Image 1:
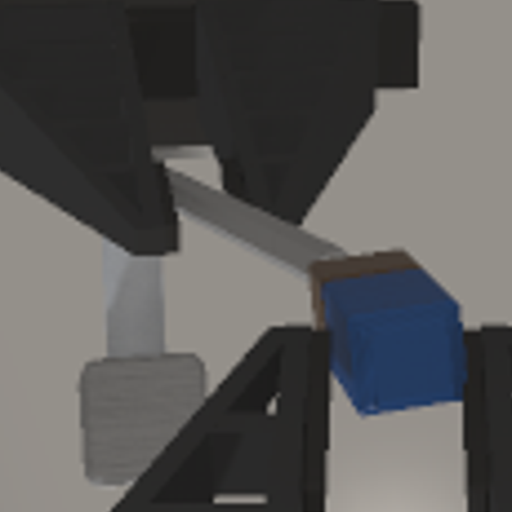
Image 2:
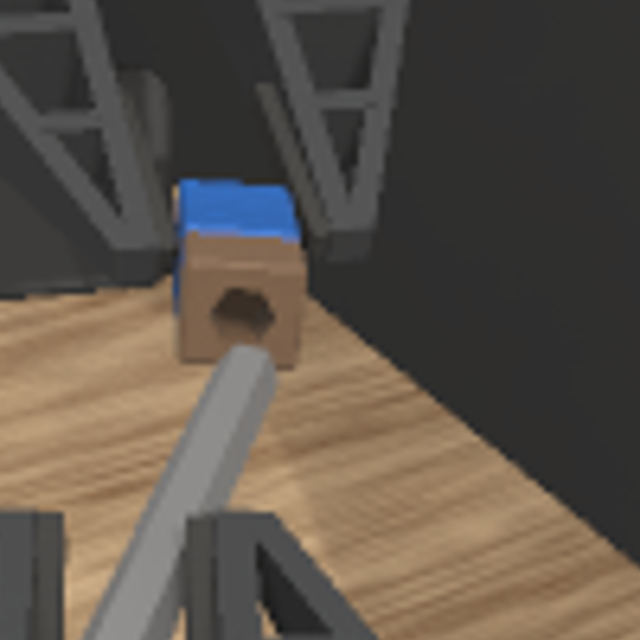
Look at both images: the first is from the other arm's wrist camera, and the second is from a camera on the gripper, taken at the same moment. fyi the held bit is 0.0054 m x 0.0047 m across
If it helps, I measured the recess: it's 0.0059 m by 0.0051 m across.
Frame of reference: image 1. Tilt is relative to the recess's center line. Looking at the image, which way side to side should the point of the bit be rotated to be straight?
Left
